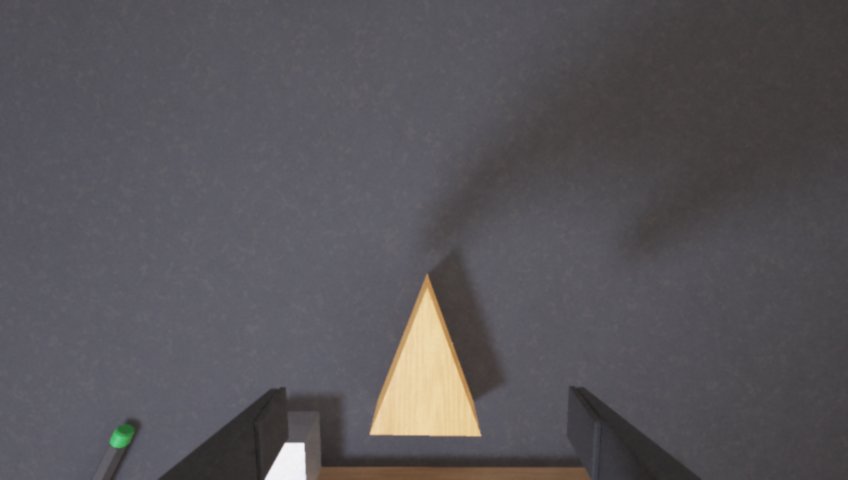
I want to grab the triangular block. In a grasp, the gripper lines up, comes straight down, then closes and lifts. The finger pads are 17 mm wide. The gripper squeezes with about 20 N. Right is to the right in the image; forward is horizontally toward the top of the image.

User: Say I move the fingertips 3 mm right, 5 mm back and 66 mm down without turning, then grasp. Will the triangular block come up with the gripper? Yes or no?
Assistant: Yes
